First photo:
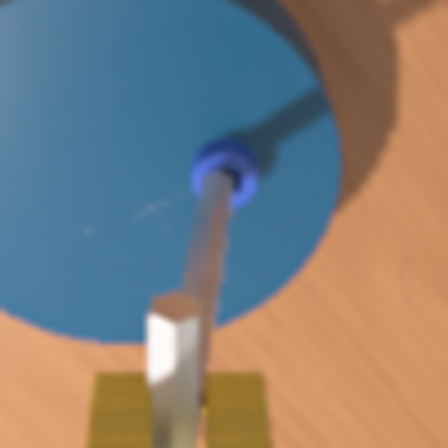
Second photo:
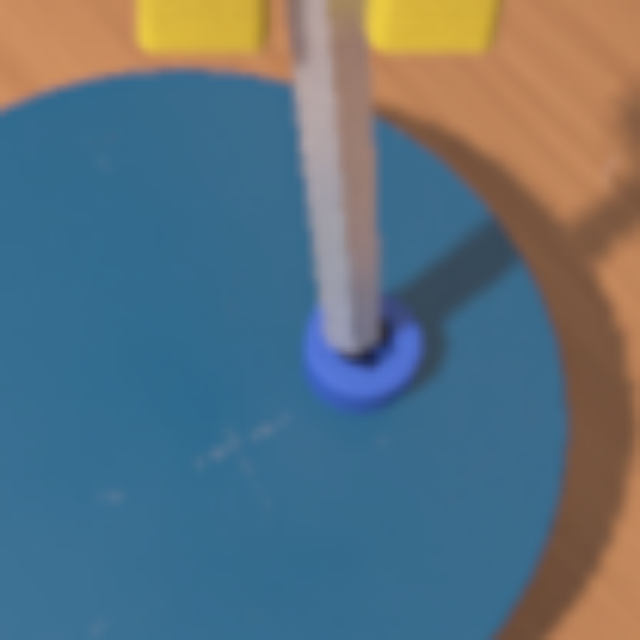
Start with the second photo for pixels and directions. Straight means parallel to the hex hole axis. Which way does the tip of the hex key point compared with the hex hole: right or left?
Right
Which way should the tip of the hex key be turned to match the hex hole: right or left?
Left
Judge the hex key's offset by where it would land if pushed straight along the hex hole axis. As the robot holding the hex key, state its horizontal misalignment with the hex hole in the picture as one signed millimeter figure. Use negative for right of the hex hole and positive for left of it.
+2 mm
